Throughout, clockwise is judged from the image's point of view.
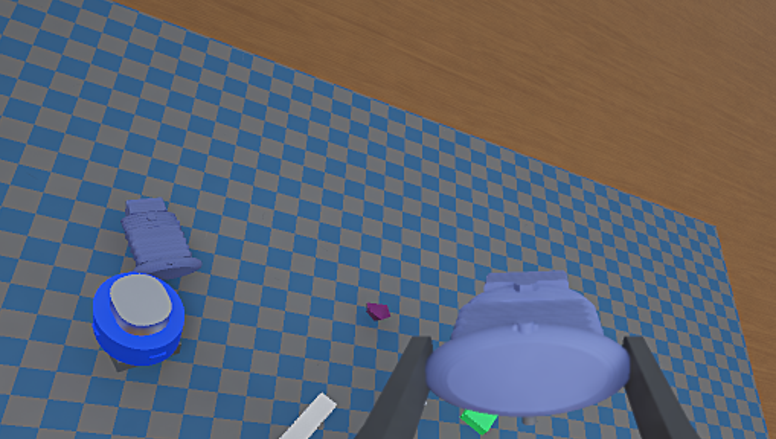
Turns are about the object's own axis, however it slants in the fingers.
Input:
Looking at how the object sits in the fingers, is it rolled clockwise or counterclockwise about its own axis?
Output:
counterclockwise

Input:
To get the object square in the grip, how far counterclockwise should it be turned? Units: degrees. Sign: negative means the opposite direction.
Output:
-2
